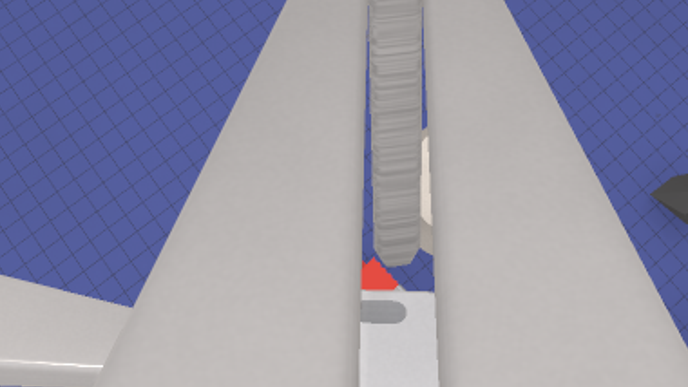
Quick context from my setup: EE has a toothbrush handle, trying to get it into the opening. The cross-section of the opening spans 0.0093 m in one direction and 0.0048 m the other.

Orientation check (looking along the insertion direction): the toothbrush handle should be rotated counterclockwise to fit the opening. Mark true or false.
False
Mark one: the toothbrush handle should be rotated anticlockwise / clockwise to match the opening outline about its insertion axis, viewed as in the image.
clockwise
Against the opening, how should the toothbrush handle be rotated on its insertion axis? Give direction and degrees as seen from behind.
Clockwise 9.5°
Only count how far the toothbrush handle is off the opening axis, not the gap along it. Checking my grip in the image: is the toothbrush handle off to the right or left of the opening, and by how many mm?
Right, 2.5 mm
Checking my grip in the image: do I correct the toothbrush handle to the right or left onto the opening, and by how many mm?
Left, 2.5 mm
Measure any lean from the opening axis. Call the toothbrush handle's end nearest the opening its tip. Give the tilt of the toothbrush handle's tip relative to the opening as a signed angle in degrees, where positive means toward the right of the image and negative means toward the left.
+3.4°
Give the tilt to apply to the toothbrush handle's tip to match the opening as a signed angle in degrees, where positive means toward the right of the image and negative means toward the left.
-3.4°
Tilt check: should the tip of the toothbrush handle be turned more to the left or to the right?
left
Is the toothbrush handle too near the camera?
No
